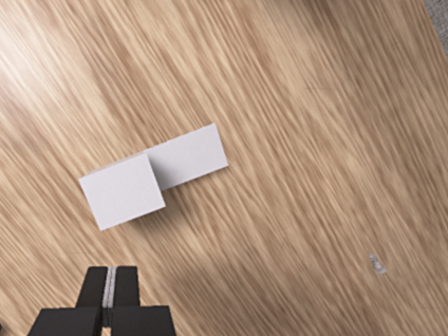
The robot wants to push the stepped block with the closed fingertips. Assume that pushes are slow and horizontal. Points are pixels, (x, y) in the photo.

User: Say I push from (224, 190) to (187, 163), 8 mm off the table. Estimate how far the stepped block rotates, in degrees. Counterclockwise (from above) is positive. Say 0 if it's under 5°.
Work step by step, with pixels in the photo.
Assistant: In the photo, it goes mostly left.
The center of mass is at (135, 180).
The push's line passes above the center of mass.
Pushing left, above the center of mass, turns it counterclockwise.
Answer: 20
